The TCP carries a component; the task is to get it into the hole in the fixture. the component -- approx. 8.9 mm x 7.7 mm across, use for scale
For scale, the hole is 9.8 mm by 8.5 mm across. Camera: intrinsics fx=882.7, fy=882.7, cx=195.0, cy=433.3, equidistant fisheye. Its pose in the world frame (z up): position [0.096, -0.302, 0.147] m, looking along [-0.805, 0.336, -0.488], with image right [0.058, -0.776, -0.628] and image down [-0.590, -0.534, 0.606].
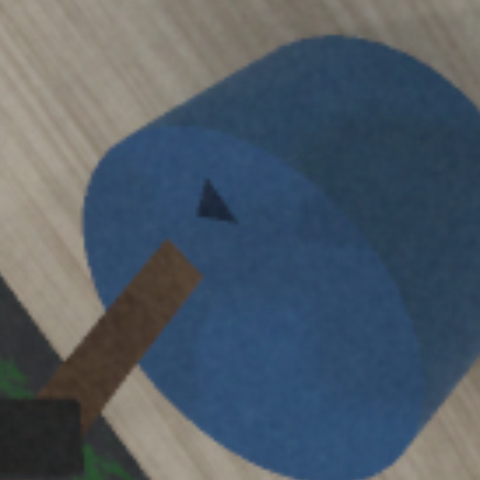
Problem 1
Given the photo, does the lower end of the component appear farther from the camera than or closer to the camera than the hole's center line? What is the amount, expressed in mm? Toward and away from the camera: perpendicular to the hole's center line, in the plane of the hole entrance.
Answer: farther, 1.2 mm
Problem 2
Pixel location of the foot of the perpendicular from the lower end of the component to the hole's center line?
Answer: (165, 241)
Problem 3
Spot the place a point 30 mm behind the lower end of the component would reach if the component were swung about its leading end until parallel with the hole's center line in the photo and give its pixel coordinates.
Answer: (48, 365)
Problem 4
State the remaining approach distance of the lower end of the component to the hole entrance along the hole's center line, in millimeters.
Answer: 12.8 mm
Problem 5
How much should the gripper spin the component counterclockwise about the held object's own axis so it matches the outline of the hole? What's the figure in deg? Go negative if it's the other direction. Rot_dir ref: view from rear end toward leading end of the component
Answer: 0
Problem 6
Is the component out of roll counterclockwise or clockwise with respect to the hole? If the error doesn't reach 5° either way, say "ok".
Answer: ok
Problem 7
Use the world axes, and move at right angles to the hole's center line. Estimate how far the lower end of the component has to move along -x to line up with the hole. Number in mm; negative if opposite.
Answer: -3.3
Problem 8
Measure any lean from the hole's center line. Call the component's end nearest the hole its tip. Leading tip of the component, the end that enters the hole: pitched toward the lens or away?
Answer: Away
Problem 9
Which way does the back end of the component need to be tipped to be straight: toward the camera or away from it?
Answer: The back end needs to be tipped away from the camera.
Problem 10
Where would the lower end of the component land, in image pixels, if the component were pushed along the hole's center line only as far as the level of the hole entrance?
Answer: (223, 226)
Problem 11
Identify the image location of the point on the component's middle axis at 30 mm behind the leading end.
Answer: (77, 386)
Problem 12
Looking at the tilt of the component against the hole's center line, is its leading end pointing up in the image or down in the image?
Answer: up
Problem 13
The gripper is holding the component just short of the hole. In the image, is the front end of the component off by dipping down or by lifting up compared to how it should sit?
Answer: up
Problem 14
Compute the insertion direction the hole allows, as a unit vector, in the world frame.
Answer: [0.00, 0.00, -1.00]
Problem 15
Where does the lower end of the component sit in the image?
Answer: (176, 262)
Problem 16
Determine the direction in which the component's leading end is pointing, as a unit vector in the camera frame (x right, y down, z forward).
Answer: [0.48, -0.72, 0.51]
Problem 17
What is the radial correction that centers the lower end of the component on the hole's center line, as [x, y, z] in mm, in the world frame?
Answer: [3.3, 2.6, 0.0]
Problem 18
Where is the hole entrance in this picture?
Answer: (213, 205)
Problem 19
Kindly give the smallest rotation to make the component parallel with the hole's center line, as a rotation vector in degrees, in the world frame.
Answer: [-11, 2, 0]
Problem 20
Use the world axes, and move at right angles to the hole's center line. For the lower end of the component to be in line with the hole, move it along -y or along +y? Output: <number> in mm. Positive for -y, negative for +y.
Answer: -2.6
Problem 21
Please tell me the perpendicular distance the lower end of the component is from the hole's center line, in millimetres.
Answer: 4.1 mm
